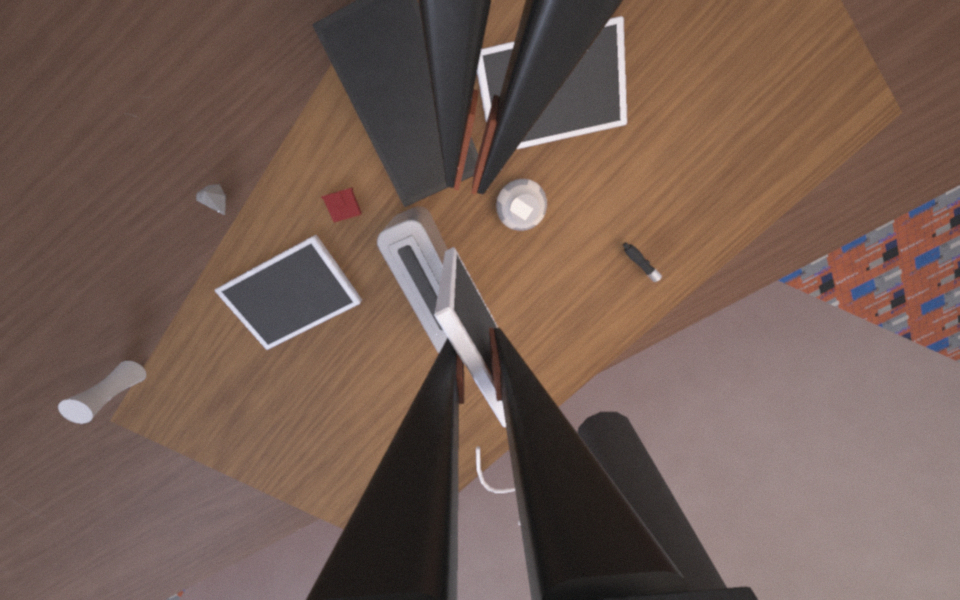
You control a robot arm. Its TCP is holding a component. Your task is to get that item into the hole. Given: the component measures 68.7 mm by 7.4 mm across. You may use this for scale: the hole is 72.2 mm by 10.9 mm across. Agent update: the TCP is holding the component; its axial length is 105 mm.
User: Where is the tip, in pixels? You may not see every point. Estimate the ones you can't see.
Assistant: (472, 290)
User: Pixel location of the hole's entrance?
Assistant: (426, 289)
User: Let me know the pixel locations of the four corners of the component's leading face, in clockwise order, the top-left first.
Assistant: (446, 252), (453, 248), (495, 325), (489, 328)
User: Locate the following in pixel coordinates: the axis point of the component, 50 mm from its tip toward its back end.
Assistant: (474, 320)
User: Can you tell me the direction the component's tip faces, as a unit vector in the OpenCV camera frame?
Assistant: [-0.05, -0.38, 0.93]
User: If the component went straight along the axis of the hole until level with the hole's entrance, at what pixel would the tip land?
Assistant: (472, 285)
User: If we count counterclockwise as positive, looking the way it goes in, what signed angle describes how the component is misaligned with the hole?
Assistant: 4°
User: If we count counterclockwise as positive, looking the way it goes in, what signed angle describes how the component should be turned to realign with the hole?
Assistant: -4°
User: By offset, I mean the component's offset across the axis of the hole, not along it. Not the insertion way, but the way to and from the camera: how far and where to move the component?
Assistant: 7.0 mm farther from the camera
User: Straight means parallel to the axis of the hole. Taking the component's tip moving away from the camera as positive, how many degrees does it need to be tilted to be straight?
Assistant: -2°
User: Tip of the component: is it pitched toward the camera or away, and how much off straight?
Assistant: Away, 2°
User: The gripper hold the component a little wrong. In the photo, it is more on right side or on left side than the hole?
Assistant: Right side
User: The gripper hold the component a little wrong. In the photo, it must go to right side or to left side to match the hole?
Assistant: Left side
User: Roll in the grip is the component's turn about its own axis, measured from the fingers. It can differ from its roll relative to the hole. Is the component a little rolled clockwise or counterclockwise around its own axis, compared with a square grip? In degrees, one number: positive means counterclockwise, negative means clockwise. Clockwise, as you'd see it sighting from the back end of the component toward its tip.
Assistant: 24
